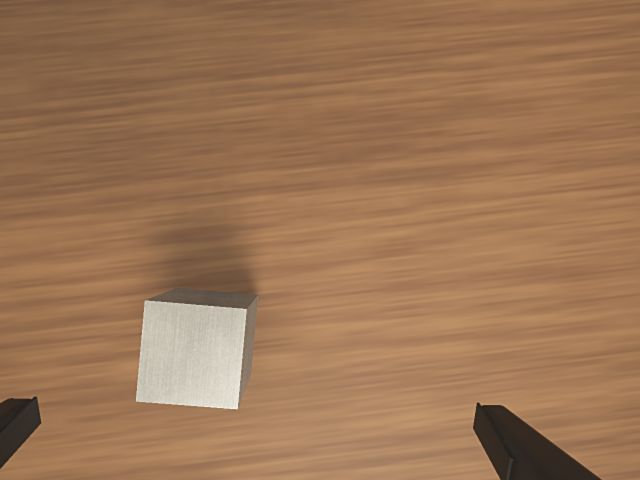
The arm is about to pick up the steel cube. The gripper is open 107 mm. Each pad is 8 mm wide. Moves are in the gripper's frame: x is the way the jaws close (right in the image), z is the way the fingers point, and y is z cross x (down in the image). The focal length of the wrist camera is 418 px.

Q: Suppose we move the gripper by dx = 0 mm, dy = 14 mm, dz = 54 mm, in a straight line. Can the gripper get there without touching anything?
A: Yes
